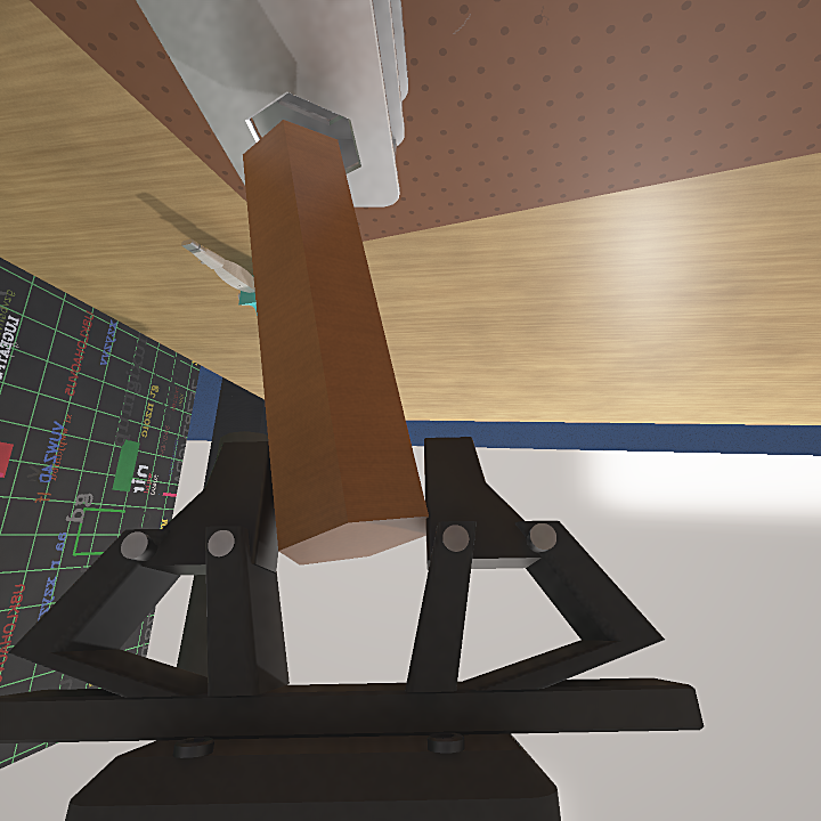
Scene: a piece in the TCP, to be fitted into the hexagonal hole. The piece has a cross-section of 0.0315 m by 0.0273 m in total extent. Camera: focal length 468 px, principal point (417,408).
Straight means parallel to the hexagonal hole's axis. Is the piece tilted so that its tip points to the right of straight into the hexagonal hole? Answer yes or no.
no

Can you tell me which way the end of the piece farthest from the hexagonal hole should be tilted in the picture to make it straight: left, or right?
Left

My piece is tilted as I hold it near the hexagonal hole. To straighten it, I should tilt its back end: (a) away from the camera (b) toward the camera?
a

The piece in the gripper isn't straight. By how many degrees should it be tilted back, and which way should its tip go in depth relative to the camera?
18°, tip toward the camera

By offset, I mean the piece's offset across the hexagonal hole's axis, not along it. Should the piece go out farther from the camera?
Yes

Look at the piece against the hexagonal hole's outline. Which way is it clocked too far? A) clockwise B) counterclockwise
A

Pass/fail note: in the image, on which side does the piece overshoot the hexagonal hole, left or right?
Left
